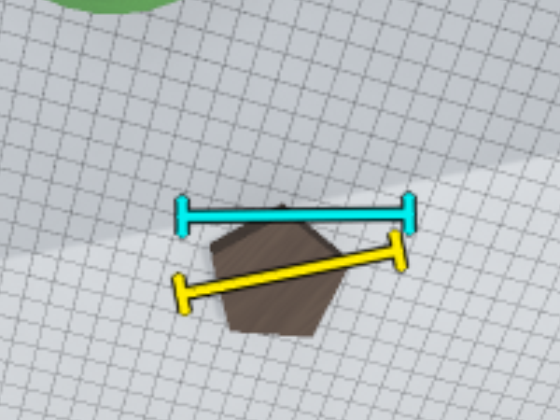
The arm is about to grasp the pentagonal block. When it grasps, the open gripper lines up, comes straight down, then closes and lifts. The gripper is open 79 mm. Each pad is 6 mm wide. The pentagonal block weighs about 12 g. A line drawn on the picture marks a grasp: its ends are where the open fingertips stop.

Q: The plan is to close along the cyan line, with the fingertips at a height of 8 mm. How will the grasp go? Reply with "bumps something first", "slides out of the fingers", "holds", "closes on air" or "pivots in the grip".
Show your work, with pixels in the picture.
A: Open fingertips: [182, 216] and [409, 213]
Way in: clear.
The fingers overlap it by 5 mm from their tips.
They meet a corner or a slope.
That's too steep for friction to hold.
Answer: slides out of the fingers
